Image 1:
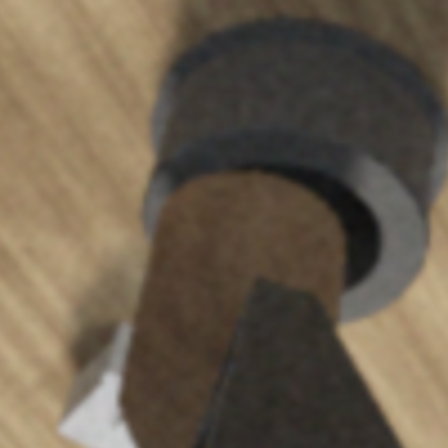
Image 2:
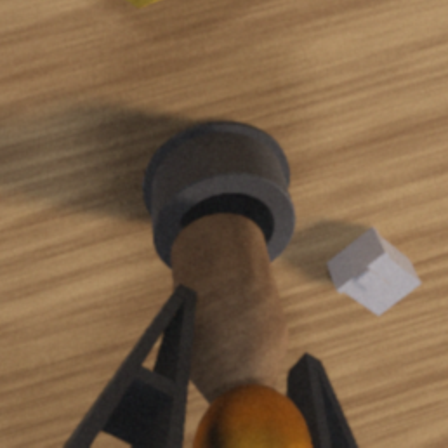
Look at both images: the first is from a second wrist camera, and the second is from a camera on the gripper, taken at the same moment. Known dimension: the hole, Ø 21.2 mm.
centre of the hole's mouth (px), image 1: (283, 237)
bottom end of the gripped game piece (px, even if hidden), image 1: (250, 238)
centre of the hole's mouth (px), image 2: (225, 231)
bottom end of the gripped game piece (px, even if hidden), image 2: (218, 249)
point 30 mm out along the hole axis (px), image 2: (248, 363)
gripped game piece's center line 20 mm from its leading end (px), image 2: (231, 330)
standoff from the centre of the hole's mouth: 1.8 mm
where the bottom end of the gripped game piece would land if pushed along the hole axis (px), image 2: (217, 242)
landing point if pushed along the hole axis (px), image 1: (252, 226)
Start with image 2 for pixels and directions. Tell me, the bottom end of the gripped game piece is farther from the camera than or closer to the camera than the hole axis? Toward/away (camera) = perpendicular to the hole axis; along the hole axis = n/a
farther
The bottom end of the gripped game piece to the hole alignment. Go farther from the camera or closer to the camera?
closer
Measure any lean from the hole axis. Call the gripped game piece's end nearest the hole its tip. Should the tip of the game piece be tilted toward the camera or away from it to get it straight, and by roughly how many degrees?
Toward the camera, 2°
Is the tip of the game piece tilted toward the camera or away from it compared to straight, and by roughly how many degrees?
Away from the camera, 2°
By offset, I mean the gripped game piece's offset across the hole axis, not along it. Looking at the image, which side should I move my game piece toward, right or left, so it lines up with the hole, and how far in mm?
Right, 2.2 mm
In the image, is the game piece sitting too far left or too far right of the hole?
Left
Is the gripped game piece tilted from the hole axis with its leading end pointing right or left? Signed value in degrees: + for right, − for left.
-1
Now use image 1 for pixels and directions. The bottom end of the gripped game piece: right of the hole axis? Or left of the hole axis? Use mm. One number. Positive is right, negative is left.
-3.4
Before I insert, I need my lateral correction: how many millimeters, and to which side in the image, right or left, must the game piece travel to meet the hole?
3.4 mm, right
